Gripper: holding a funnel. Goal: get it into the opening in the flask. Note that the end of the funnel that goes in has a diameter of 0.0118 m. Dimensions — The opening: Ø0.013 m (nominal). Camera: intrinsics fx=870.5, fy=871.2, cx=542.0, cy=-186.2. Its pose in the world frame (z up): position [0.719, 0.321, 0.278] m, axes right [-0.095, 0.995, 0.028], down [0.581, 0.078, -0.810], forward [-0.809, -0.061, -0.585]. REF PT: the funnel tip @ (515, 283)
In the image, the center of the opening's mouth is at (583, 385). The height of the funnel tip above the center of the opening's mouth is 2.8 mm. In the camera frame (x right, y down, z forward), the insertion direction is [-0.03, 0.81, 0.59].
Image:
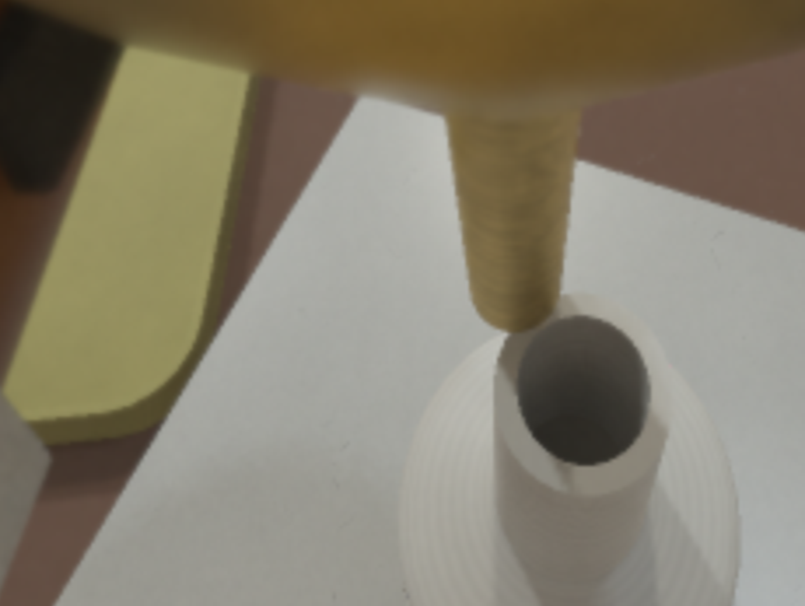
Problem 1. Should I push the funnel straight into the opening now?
No. Shift the funnel 7.5 mm right and 7.7 mm closer to the camera. Then push it straight in.
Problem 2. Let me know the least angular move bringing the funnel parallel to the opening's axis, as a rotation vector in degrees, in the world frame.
[-1, 0, 0]
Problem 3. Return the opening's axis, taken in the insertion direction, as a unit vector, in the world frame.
[0.00, 0.00, -1.00]
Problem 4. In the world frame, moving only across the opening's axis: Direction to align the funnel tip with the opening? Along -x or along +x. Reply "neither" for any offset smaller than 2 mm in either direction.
+x
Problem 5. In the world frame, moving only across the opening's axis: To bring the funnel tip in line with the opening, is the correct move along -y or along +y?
+y
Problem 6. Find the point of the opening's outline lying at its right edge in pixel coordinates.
(650, 392)
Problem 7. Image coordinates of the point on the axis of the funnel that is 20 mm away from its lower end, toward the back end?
(513, 172)
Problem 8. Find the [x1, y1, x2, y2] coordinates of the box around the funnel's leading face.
[469, 239, 560, 332]
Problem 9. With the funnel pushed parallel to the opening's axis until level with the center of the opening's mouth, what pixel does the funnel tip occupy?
(515, 297)
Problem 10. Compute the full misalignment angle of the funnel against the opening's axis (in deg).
1
